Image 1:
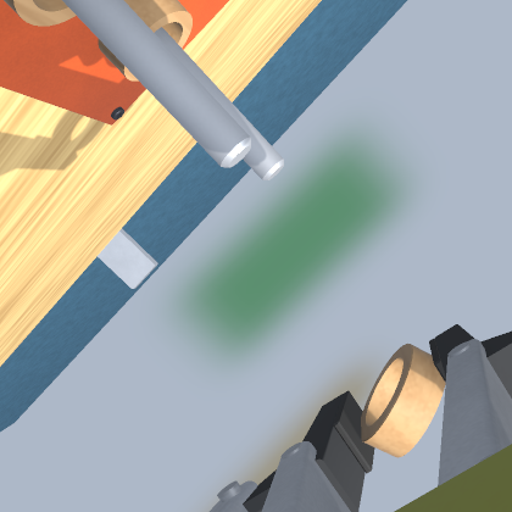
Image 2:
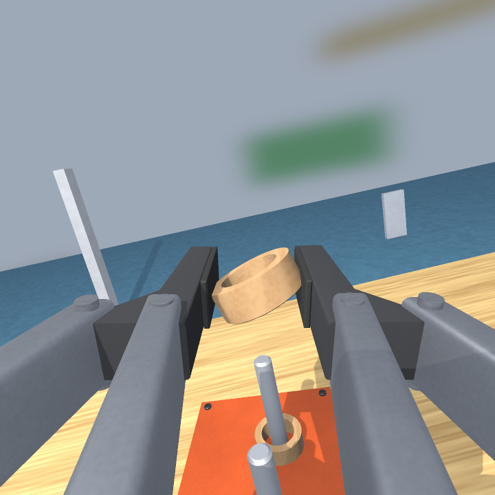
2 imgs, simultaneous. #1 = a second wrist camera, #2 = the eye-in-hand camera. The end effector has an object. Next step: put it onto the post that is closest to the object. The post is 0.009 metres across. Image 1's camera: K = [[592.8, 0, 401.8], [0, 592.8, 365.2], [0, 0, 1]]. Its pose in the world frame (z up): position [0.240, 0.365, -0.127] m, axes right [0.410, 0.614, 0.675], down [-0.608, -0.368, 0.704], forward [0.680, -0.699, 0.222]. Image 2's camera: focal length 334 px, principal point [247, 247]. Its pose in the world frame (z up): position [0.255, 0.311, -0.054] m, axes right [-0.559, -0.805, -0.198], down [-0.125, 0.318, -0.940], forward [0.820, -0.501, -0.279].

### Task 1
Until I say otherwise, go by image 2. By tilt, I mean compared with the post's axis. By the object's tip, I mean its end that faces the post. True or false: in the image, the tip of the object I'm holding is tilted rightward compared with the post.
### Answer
True

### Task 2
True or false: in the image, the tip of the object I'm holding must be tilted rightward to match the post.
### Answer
False

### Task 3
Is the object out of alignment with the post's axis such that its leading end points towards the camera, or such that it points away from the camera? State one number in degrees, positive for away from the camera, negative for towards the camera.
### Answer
-8

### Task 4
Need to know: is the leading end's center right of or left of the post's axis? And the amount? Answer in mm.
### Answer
12 mm right

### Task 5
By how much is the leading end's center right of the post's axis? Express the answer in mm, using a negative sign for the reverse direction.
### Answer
12

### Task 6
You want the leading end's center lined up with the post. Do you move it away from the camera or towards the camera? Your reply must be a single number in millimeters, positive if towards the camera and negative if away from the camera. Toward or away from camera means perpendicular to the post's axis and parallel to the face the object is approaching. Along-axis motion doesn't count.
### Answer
-5

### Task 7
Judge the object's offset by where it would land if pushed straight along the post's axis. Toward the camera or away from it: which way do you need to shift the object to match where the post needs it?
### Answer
Away
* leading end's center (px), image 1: [384, 391]
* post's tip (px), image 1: [240, 156]
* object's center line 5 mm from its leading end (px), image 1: [402, 400]
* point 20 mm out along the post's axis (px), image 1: [306, 227]
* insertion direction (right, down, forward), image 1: [-0.67, -0.70, -0.22]
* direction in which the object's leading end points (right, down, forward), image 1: [-0.86, -0.44, -0.25]
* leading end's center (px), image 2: [264, 297]
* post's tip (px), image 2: [259, 451]
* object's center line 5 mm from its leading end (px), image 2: [255, 283]
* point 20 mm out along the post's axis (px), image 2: [247, 405]
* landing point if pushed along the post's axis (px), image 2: [296, 455]
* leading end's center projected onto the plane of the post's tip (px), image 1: [194, 198]

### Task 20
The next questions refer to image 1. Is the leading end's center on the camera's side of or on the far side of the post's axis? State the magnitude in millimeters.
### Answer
1 mm to the camera's side

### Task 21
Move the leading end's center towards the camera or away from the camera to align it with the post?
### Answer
away
